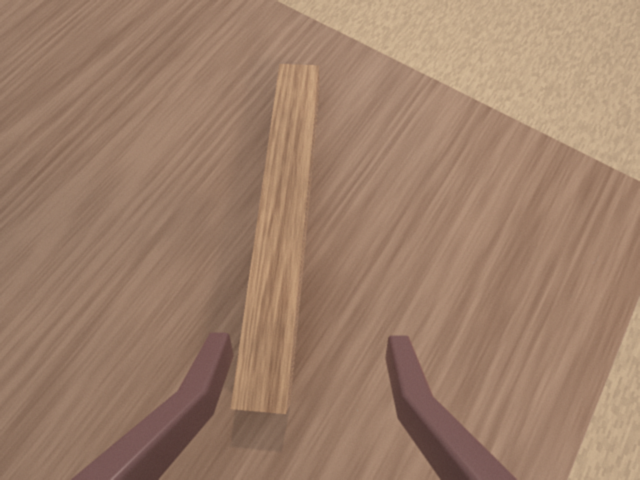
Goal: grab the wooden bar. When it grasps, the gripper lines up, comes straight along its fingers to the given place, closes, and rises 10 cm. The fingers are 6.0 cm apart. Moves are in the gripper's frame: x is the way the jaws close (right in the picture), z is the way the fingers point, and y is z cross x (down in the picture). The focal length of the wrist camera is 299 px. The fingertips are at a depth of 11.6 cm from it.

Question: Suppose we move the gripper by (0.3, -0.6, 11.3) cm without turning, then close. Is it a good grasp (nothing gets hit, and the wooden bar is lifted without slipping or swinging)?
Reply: No.

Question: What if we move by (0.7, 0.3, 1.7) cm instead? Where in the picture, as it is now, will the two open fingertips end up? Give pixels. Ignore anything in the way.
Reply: (258, 320) and (394, 321)

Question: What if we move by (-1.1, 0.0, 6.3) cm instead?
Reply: (243, 257) and (347, 258)
